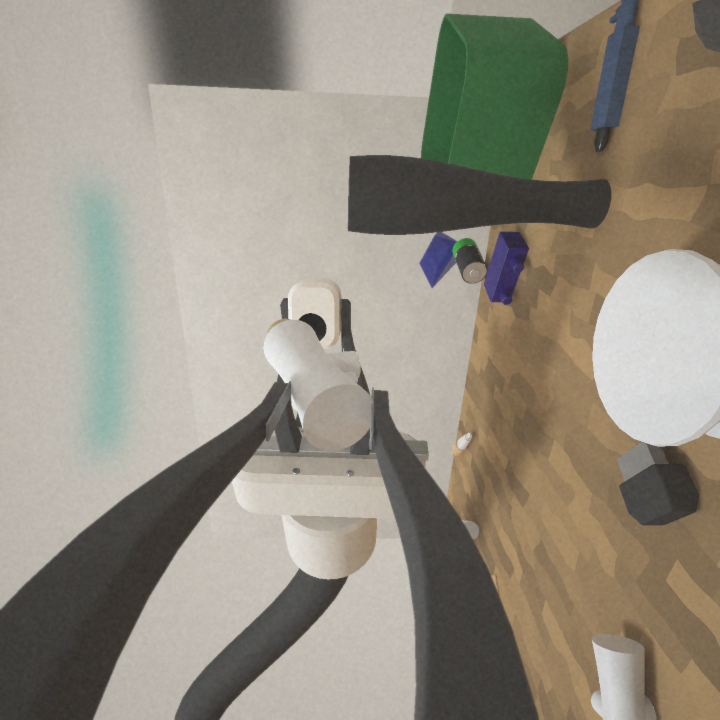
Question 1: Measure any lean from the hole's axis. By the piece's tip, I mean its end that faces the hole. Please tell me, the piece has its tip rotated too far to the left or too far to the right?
Too far to the left.
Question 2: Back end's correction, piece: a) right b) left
b
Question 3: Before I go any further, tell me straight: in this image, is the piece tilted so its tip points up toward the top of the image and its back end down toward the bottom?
Yes
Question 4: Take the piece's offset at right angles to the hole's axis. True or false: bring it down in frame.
True
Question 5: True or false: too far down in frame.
False
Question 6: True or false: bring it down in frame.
True
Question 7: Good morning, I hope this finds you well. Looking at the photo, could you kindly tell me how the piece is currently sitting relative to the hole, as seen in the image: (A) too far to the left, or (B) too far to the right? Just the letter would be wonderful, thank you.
A
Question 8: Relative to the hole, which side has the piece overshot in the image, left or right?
Left
